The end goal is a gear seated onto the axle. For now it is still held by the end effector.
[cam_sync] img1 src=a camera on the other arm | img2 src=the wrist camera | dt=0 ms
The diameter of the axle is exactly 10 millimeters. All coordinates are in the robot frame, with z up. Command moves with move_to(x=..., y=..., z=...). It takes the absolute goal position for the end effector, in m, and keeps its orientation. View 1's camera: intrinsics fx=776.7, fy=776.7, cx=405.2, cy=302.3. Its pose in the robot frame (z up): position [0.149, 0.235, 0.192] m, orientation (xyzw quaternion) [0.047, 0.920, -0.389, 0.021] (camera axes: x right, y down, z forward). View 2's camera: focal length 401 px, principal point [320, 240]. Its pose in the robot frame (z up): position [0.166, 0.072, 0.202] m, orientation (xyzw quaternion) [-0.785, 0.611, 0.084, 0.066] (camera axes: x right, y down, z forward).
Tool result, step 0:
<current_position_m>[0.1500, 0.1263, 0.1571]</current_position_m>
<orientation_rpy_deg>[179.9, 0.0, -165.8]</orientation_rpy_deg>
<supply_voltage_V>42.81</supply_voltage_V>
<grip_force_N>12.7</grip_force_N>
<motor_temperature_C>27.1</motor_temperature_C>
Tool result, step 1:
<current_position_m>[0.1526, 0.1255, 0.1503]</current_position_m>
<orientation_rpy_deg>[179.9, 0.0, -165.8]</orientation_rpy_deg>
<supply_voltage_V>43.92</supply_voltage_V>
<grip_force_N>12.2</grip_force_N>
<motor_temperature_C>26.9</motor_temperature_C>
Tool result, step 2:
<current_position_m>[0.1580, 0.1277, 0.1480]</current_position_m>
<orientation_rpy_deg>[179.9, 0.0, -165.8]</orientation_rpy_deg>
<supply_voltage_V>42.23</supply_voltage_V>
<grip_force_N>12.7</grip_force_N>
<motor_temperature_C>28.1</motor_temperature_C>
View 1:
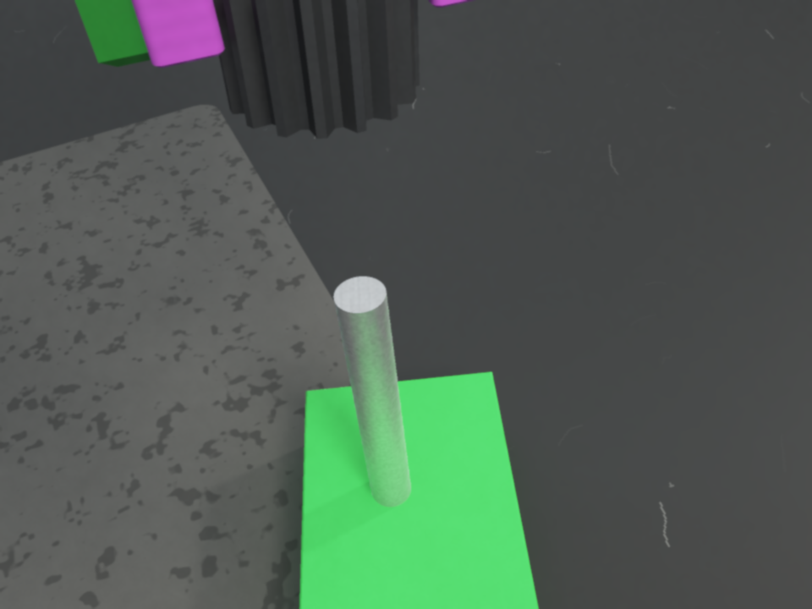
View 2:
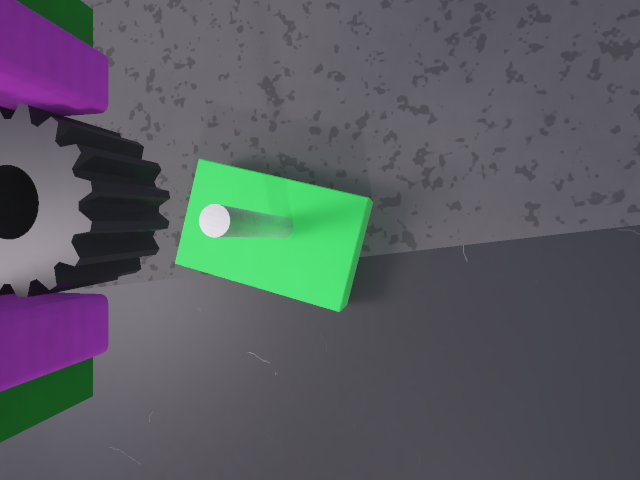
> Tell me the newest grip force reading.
12.7 N

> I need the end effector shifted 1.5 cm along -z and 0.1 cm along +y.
move_to(x=0.1580, y=0.1287, z=0.1330)
